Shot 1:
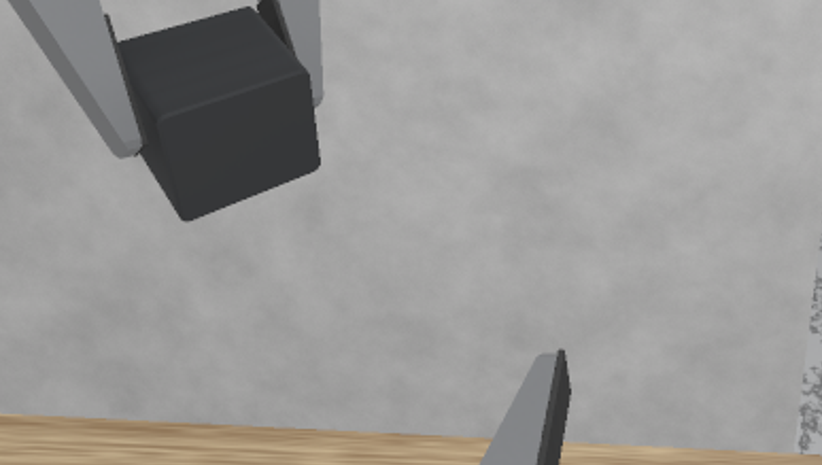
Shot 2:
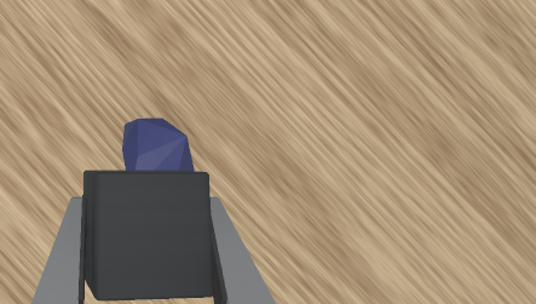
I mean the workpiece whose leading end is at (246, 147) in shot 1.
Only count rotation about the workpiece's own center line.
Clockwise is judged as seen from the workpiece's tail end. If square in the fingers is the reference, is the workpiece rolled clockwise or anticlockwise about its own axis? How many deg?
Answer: 8.5° clockwise
